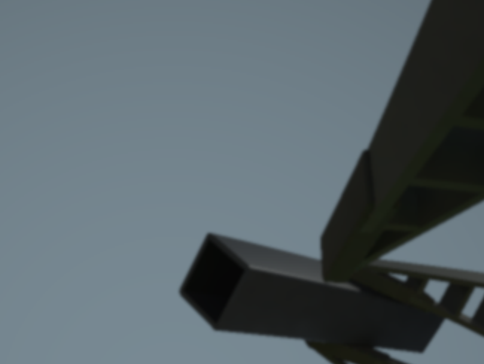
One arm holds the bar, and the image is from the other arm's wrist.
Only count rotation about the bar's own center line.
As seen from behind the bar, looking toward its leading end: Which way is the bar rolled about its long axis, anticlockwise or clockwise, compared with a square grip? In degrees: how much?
anticlockwise, 5°
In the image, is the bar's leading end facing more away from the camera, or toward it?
toward
